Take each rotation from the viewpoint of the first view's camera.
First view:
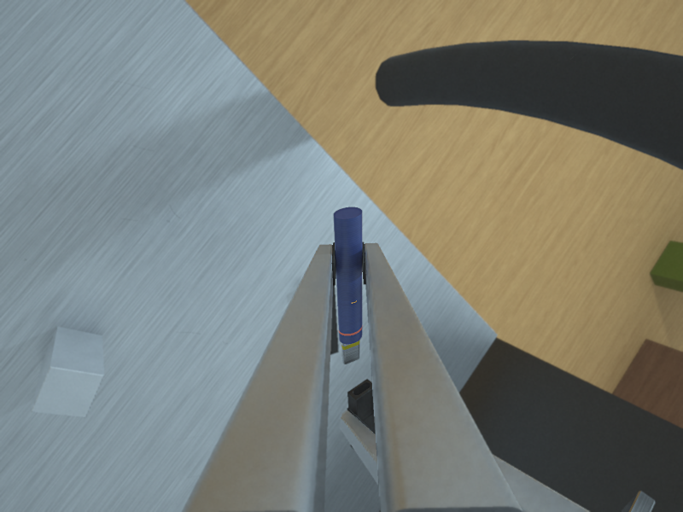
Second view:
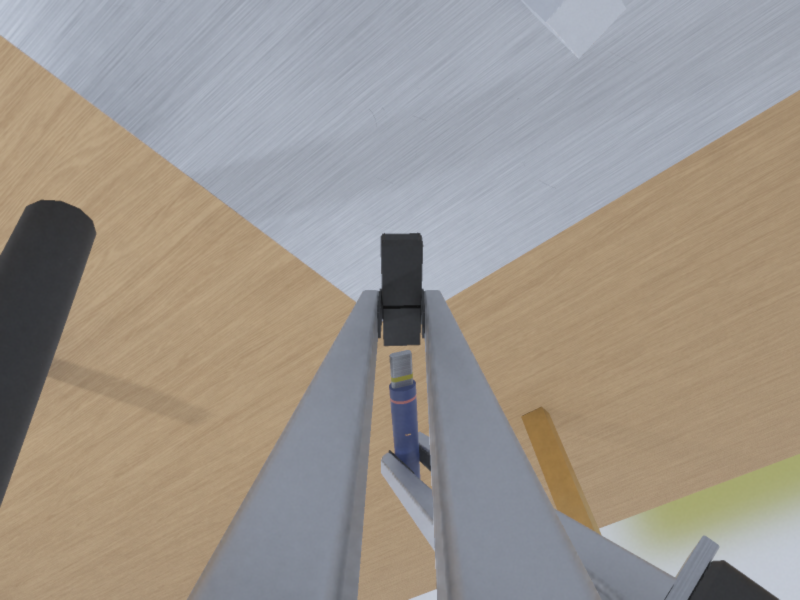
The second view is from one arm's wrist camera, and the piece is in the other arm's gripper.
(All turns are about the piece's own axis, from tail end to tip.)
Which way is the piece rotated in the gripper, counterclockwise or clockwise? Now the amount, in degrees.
26 degrees counterclockwise

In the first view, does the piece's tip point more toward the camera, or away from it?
Away
